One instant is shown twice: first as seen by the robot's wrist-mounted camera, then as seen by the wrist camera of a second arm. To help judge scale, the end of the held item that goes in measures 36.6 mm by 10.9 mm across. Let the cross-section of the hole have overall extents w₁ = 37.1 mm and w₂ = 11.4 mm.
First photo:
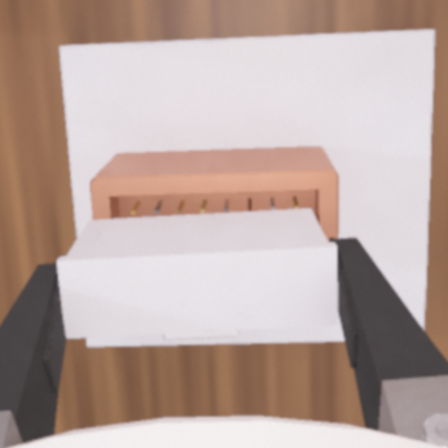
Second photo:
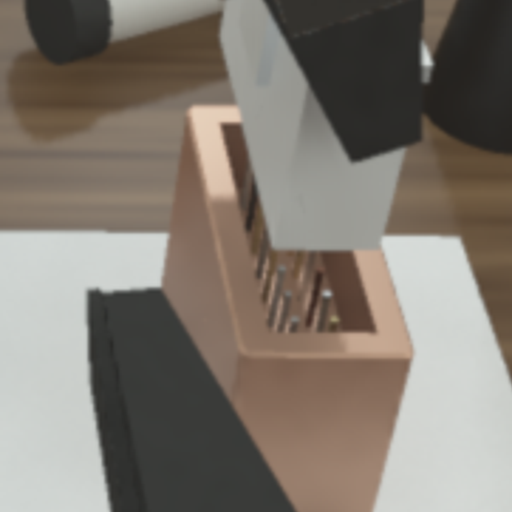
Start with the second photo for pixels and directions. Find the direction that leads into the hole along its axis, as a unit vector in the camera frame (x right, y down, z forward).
[-0.03, 0.76, 0.65]

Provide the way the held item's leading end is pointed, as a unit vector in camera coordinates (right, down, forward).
[-0.04, 0.73, 0.68]

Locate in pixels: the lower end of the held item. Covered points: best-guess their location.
(294, 139)

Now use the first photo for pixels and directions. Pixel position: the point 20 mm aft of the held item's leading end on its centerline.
(199, 284)

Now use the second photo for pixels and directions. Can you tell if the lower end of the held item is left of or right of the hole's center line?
left

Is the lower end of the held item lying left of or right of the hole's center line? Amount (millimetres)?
left, 2 mm

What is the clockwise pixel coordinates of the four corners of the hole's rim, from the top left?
(218, 121), (315, 123), (378, 333), (268, 332)

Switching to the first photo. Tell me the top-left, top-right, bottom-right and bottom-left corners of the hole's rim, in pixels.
(109, 196), (319, 189), (319, 251), (113, 257)

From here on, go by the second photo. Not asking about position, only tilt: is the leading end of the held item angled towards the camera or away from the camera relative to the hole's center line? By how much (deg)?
away, 2°

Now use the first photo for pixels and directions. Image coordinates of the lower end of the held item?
(201, 245)

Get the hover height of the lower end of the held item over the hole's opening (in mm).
10 mm

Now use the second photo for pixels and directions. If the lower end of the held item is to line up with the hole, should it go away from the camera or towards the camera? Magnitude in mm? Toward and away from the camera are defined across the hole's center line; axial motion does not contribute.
towards, 1 mm

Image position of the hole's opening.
(293, 221)

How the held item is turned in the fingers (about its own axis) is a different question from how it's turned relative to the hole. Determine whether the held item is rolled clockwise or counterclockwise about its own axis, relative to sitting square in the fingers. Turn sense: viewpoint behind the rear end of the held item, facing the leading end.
clockwise

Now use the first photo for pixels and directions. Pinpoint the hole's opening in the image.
(214, 224)

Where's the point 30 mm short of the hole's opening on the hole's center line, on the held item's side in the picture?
(206, 277)

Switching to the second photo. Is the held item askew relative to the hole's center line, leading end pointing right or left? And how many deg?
left, 1°

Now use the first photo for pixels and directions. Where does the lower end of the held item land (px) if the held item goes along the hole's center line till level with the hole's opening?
(204, 230)

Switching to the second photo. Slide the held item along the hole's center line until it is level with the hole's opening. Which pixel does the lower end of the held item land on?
(280, 210)
